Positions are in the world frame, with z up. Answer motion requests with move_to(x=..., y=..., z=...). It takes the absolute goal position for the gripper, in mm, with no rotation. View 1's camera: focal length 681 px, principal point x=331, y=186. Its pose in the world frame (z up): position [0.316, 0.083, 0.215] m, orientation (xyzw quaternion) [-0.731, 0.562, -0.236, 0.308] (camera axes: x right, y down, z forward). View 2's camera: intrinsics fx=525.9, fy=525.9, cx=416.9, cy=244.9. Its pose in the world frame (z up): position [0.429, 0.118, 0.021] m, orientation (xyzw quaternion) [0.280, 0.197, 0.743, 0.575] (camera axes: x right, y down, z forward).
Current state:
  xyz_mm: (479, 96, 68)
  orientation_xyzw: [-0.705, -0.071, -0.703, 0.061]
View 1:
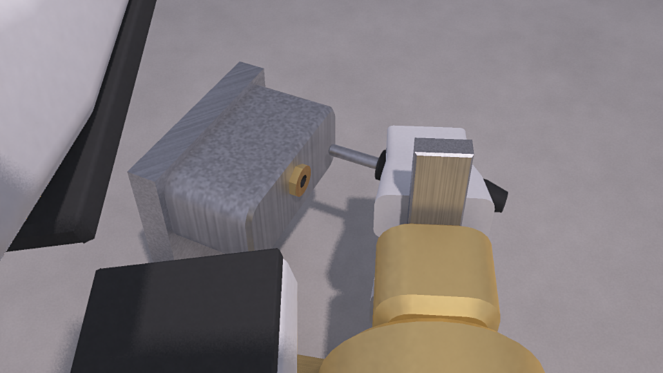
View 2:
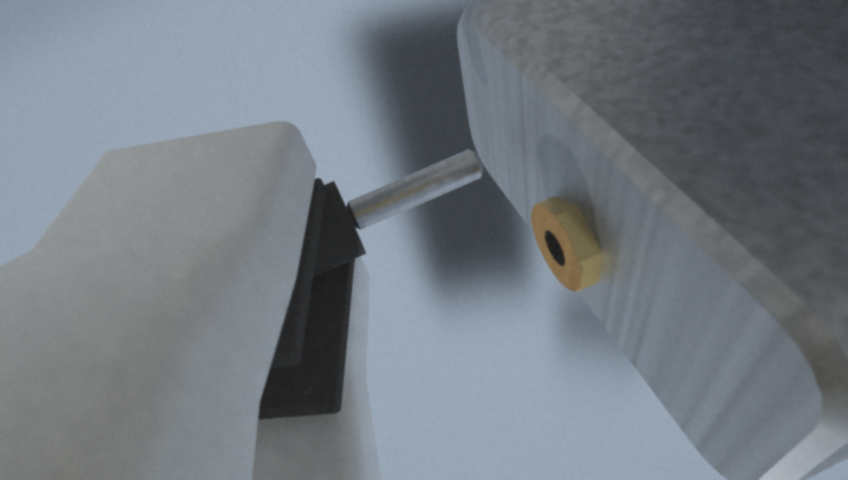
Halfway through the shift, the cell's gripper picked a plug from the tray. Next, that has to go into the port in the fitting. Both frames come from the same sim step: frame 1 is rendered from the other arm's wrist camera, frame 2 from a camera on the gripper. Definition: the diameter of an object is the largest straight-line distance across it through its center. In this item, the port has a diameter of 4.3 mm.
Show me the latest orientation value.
[-0.705, -0.071, -0.703, 0.061]
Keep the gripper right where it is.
move_to(x=479, y=96, z=68)
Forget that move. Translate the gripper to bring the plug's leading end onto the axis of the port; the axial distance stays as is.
move_to(x=462, y=99, z=68)
